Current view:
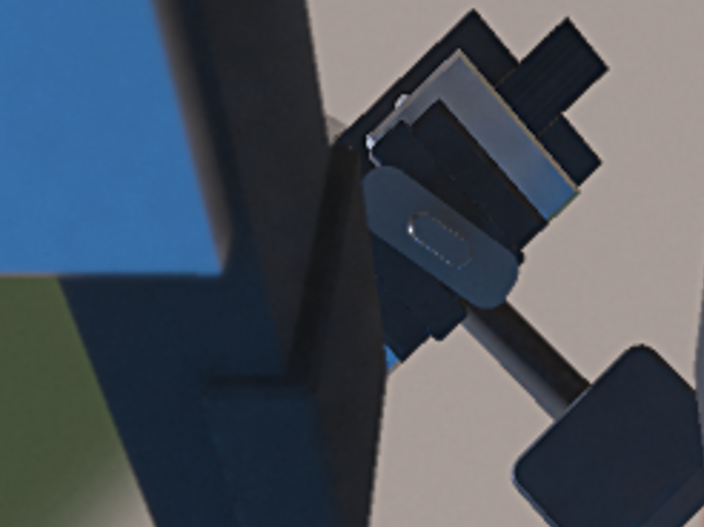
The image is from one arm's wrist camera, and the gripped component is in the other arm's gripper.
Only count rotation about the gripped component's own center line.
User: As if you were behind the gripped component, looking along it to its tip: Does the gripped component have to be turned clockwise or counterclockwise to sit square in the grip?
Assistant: counterclockwise
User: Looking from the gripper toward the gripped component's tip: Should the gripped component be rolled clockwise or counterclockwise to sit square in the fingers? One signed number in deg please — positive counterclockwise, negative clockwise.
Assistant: +11
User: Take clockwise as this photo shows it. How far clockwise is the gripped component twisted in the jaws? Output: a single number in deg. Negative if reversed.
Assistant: -11
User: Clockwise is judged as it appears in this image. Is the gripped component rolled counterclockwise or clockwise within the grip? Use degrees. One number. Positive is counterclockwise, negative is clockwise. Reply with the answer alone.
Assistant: +11
